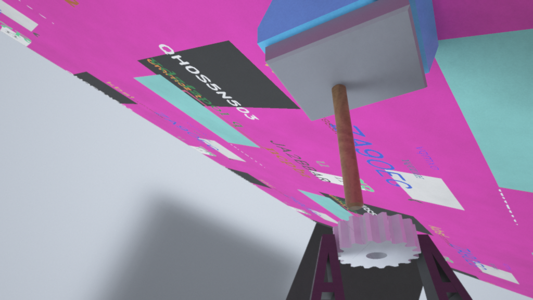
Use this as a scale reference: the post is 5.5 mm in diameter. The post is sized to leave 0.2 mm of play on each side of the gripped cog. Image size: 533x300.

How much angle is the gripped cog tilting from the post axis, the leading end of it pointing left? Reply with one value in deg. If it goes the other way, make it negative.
-1

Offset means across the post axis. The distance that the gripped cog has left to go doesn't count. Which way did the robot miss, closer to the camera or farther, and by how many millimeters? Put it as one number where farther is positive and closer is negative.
+1.7 mm

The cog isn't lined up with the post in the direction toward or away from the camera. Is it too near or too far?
Too far

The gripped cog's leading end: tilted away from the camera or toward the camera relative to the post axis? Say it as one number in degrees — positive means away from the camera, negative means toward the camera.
7

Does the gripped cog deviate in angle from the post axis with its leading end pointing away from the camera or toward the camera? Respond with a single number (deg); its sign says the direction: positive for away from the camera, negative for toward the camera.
7

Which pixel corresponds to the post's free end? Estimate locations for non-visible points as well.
(355, 208)

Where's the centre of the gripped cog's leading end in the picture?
(372, 229)

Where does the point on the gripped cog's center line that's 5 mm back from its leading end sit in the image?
(375, 245)

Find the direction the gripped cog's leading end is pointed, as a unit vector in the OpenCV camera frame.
[0.05, -0.80, 0.60]

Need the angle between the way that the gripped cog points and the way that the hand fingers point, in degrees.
6°

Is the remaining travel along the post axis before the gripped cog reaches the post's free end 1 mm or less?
No

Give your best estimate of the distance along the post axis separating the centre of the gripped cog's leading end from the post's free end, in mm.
6.5 mm

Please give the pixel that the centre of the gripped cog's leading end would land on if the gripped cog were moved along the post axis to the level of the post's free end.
(369, 208)

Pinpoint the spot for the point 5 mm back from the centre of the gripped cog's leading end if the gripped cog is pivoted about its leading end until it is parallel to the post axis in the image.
(375, 246)
